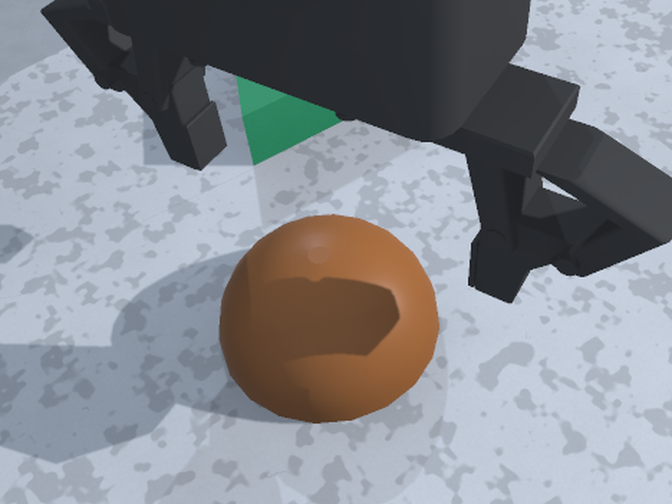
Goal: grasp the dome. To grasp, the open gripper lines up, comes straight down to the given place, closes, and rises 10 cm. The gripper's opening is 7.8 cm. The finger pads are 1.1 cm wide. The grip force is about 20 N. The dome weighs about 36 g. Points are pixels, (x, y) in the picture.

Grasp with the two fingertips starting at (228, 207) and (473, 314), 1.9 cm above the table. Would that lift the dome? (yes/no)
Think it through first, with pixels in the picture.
Way in: clear.
The fingers overlap it by 1.1 cm from their tips.
They meet a corner or a slope.
That's too steep for friction to hold.
Answer: no
